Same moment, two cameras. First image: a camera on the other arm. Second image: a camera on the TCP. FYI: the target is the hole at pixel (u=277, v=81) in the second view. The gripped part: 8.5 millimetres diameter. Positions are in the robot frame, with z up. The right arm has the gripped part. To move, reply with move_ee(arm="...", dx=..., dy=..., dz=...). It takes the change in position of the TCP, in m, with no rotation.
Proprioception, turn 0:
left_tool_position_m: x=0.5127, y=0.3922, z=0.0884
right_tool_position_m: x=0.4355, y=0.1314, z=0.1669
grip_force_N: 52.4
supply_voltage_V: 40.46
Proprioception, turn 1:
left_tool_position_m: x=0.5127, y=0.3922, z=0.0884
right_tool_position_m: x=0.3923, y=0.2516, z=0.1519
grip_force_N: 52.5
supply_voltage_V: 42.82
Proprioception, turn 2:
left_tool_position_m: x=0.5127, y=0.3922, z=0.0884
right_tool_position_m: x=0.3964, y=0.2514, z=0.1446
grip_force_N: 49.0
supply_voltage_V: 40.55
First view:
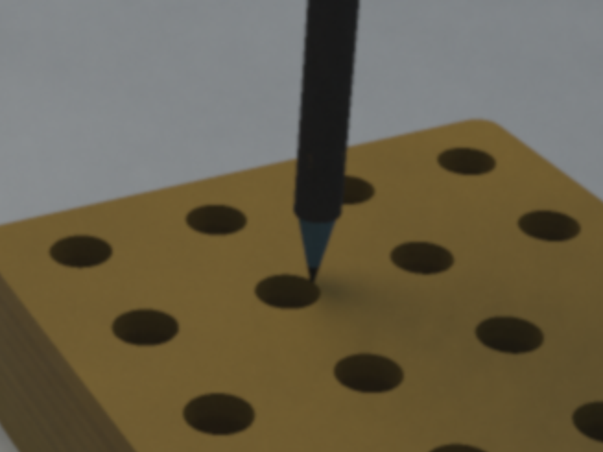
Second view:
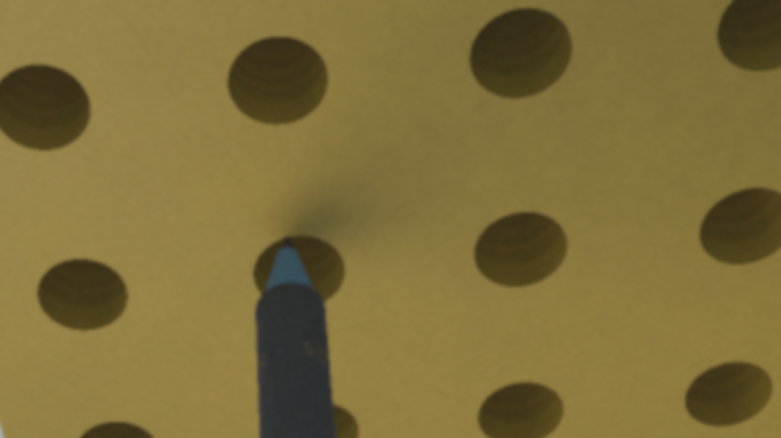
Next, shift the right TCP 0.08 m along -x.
move_ee(arm="right", dx=-0.0800, dy=0.0000, dz=0.0000)

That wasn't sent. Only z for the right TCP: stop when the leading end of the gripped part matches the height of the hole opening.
move_ee(arm="right", dx=0.0000, dy=0.0000, dz=-0.0001)
